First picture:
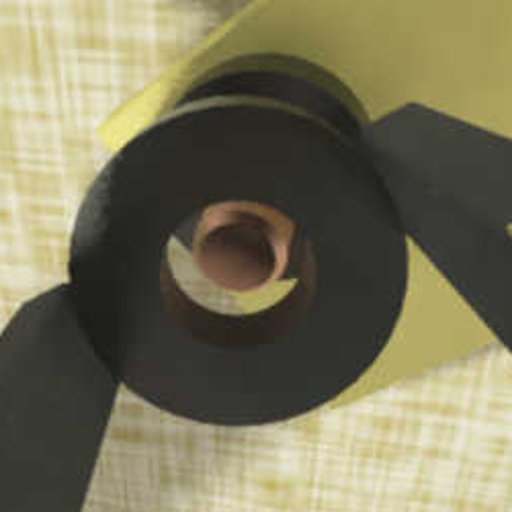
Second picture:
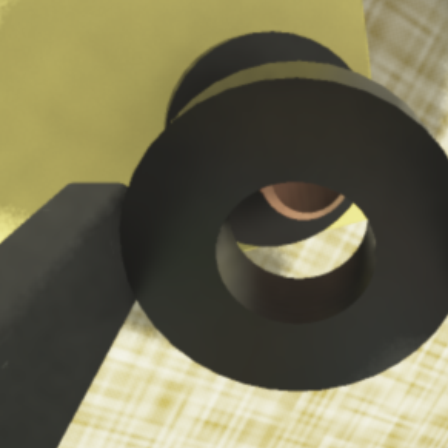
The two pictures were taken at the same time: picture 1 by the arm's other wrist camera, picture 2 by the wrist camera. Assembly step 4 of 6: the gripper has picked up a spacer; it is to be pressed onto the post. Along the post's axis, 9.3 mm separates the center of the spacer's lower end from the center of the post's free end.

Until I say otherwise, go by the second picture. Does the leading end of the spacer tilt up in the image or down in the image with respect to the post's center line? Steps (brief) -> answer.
Leading end at [298, 218]
10 mm back along its center line: [297, 242]
If it were straight, that would be at [312, 235]
The difference has a component of 6.7 px down in the image
At about 5.59 px/mm, that's 6.7 / 5.59 = 1.2 mm
Its rear end leans asin(1.2 / 10) = 7° that way, so its leading end points up in the image
Answer: Up
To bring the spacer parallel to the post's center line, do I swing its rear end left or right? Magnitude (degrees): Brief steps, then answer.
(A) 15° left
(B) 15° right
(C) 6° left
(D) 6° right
Leading end at [298, 218]
10 mm back along its center line: [297, 242]
If it were straight, that would be at [312, 235]
The difference has a component of 14.7 px left
At about 5.76 px/mm, that's 14.7 / 5.76 = 2.6 mm
Its rear end leans asin(2.6 / 10) = 15° that way, so its leading end points right
Answer: B
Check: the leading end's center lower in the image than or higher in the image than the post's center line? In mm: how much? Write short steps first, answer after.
Leading end at [298, 218], post at [309, 175]
Gap along the axis ≈ 9.3 mm
Pushed straight on, it lands at [287, 204]
Its miss has a component of 28.2 px down in the image
Scale that way ≈ 4.85 px/mm
Offset = 28.2 / 4.85 = 5.8 mm
Answer: Lower, 5.8 mm
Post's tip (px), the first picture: [237, 258]
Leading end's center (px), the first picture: [236, 250]
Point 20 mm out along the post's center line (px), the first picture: [218, 314]
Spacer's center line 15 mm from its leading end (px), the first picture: [237, 276]
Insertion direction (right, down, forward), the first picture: [0.18, -0.51, 0.84]
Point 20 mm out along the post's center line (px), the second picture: [340, 201]
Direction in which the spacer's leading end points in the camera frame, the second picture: [0.00, -0.45, 0.89]
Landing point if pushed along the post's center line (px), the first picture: [244, 226]
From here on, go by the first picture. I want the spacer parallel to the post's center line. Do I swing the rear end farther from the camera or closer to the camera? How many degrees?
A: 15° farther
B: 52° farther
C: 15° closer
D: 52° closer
A
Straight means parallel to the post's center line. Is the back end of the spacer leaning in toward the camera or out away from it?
toward
